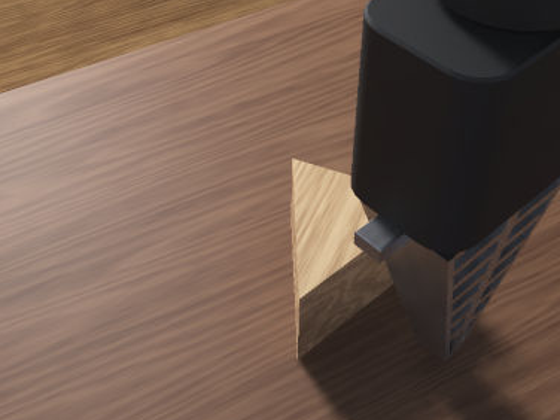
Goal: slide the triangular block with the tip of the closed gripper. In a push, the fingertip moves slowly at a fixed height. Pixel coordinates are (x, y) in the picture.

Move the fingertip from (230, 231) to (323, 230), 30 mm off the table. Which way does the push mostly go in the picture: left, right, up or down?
right

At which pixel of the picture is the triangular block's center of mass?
(339, 247)

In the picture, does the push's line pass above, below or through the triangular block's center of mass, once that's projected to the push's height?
Through it

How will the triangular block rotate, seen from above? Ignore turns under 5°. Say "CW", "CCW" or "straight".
straight
